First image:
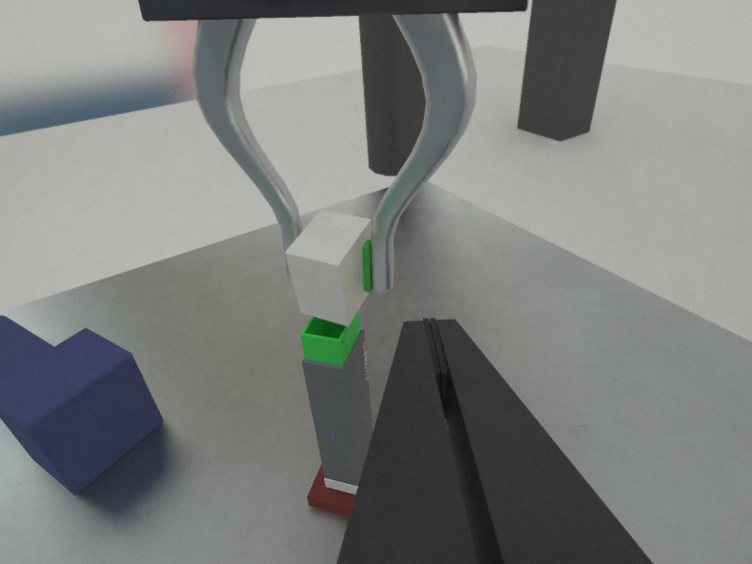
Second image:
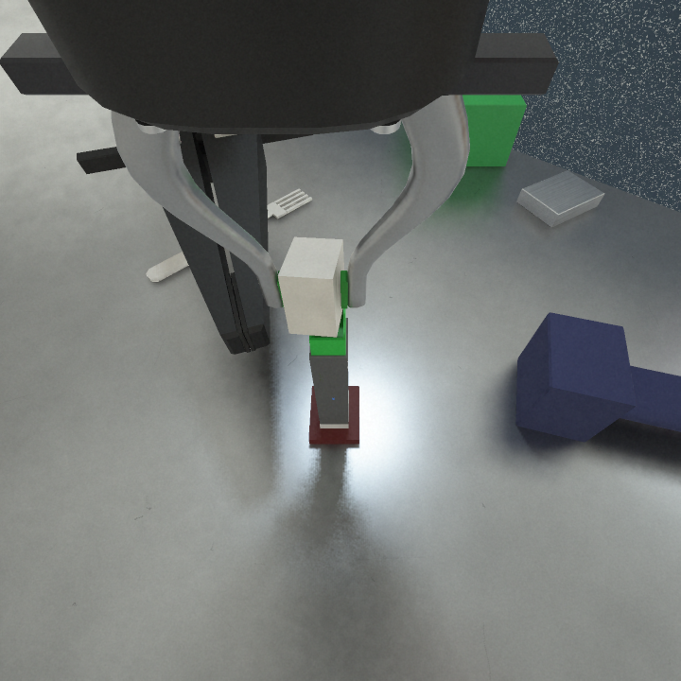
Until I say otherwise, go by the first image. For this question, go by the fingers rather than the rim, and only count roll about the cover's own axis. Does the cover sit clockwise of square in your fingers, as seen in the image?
Yes

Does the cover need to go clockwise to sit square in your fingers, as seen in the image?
No

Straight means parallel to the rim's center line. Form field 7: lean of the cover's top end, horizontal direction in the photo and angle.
Left, 2°

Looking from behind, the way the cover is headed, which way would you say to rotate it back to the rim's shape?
Counterclockwise.

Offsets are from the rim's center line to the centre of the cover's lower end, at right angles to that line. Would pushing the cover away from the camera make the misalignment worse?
Yes

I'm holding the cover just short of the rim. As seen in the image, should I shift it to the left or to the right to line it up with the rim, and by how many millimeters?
To the left, 4.0 mm

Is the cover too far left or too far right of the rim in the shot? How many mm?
Right, 4.0 mm

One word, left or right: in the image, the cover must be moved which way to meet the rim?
left

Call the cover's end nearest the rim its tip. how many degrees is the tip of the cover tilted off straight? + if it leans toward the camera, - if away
-8°
